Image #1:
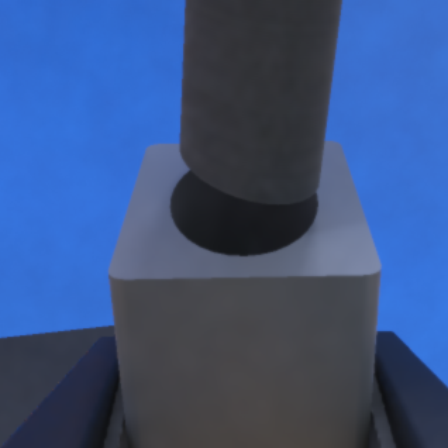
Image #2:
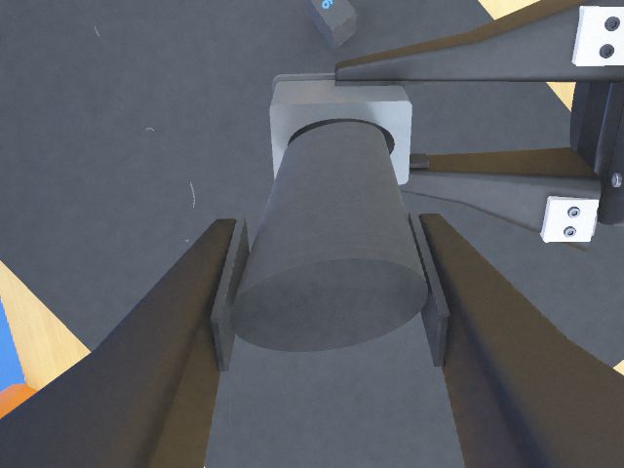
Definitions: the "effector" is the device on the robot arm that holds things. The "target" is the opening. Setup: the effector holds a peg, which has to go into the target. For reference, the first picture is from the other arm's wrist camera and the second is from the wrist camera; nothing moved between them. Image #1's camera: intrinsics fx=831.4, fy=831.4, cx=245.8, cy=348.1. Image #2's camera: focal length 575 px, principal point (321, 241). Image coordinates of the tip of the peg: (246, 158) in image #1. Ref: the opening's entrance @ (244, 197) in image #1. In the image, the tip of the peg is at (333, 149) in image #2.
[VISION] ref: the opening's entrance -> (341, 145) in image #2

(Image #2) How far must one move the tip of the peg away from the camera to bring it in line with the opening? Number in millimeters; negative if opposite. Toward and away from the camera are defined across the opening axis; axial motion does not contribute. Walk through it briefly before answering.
Image #2: tip at (333, 149), opening at (341, 145)
Image #1: tip at (246, 158), opening at (244, 197)
Let g be the gap along the axis, d the offset away from image #2's camera, and s the offset to the right in image #2
s ≈ -2.4 mm
In image #2 it looks 0.8 mm out along the axis: 0.34 g + 0.94 d + 0.02 s = 0.8
In image #1 it looks 4.8 mm out along the axis: 0.93 g - 0.02 d - 0.36 s = 4.8
Solving: g = 4.2 mm, d = -0.6 mm
=> 0.6

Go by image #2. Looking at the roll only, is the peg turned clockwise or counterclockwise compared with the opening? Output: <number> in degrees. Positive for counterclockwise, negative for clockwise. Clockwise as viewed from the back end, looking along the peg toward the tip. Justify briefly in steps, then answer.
Across its tip, its midline runs from (285, 159) to (383, 138)
Matched to the opening, that would run from (283, 150) to (384, 148)
So it's rolled about 11° counterclockwise
=> 11

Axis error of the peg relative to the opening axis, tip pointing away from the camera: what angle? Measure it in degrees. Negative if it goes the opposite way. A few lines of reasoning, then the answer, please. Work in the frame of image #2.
If it were straight, the peg would be seen about 20° from end-on
It's seen about 15° from end-on
Its back end leans 20 - 15 = 5° towards the camera, so its tip points away from the camera
=> 5

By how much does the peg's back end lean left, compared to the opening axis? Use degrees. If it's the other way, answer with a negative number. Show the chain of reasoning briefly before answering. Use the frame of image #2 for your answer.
Tip at (333, 149)
50 mm back along its center line: (331, 201)
If it were straight, that would be at (338, 218)
The difference has a component of 5.1 px left
At about 4.0 px/mm, that's 5.1 / 4.0 = 1.3 mm
Its back end leans asin(1.3 / 50) = 1° that way, so its tip points right
=> 1

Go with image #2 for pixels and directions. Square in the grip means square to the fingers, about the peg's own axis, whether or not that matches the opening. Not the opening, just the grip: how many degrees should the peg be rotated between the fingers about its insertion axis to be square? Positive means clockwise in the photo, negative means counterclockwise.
11°

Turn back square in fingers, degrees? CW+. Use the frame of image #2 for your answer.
+11°
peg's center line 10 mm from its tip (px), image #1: (253, 78)
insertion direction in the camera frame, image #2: [0.00, -0.49, 0.87]
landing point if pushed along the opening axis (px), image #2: (333, 144)
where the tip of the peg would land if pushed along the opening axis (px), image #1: (247, 190)
